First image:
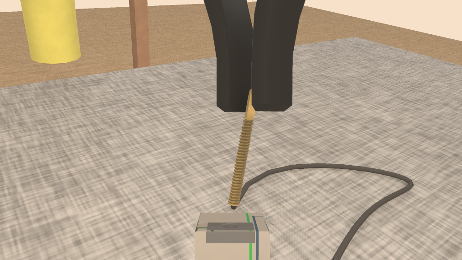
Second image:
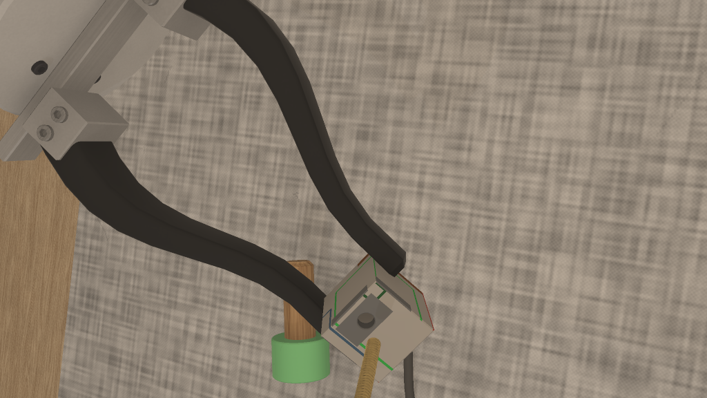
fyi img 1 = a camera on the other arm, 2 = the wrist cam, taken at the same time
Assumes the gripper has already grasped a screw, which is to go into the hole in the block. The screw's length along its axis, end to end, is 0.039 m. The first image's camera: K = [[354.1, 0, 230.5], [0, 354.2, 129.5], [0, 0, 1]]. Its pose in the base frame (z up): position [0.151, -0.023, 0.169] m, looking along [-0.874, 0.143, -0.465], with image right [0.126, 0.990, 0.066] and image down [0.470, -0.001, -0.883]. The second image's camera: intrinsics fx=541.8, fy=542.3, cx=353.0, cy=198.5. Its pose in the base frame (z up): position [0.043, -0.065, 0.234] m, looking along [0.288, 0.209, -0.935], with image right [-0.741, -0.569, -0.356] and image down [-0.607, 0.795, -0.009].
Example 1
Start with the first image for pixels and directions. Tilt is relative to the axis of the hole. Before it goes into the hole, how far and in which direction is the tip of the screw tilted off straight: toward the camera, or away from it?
4.2° away from the camera
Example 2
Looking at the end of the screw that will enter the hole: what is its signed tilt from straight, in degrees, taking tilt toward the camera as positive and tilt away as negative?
-4.2°
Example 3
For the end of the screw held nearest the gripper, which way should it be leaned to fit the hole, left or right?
left
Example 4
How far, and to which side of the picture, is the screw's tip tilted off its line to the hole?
9.7° to the left
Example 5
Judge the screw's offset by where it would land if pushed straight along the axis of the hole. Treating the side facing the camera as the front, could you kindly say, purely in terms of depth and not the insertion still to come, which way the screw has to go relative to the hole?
Toward the front
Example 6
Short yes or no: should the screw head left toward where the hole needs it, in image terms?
Yes
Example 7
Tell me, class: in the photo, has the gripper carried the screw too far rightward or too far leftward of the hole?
It has carried it too far rightward.
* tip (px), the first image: [233, 204]
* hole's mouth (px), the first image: [230, 225]
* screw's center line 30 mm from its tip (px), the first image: [248, 117]
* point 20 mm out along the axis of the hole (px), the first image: [230, 165]
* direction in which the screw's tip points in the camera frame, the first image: [-0.17, 0.98, 0.10]
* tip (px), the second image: [373, 343]
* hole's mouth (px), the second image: [366, 321]
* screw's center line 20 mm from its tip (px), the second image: [364, 390]
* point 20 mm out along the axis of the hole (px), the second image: [368, 359]
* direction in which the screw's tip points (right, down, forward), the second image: [0.16, -0.33, 0.93]
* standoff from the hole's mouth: 6 mm
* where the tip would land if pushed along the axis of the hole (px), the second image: [372, 331]
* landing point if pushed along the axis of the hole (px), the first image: [233, 222]
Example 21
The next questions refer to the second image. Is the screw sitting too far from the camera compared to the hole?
Yes
